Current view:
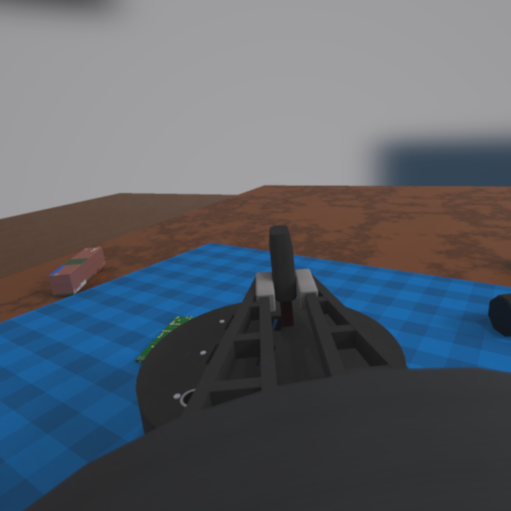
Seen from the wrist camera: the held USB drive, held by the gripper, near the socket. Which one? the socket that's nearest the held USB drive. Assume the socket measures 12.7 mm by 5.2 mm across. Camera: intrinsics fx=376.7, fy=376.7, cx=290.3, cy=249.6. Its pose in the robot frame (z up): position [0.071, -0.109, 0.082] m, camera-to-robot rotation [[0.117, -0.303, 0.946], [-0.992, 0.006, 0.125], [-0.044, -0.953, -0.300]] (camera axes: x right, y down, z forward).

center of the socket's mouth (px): [276, 323]
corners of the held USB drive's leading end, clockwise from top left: [280, 313], [291, 312], [294, 326], [282, 327]
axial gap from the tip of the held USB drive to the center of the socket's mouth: 0.24 cm
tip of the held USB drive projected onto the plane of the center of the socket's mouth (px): [287, 325]
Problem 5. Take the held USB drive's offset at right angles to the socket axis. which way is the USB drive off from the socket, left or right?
right
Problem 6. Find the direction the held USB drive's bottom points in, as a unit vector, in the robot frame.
[0.00, -0.04, -1.00]
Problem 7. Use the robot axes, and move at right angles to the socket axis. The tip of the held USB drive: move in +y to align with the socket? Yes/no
yes
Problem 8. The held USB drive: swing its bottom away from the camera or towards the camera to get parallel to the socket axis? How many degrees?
1 degree away
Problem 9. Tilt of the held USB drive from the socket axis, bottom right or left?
right
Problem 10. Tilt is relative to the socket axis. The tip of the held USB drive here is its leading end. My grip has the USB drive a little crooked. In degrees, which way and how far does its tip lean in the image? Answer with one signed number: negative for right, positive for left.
-2°
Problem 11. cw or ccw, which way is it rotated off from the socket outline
ccw
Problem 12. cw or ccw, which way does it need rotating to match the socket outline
cw
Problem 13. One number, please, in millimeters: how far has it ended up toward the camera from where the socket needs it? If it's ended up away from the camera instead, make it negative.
+2.5 mm
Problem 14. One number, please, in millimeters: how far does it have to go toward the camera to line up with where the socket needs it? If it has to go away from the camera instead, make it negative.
-2.5 mm
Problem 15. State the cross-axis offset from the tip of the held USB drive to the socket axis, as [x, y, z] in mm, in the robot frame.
[1.7, 4.9, 0.0]
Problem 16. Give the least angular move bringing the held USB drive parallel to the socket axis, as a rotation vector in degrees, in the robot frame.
[2, 0, 0]
